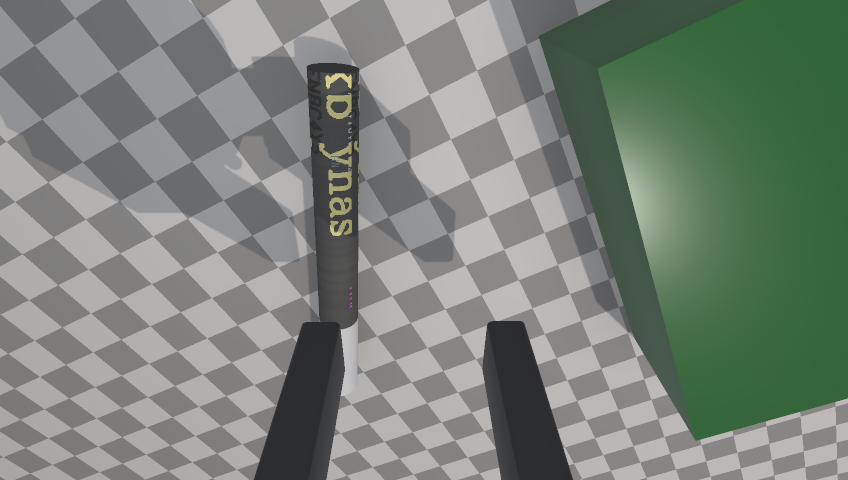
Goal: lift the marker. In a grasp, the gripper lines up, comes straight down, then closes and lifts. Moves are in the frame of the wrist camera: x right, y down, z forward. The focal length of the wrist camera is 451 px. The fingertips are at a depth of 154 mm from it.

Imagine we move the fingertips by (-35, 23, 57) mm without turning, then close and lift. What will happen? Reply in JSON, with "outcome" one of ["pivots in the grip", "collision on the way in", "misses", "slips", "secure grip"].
{"outcome": "secure grip"}
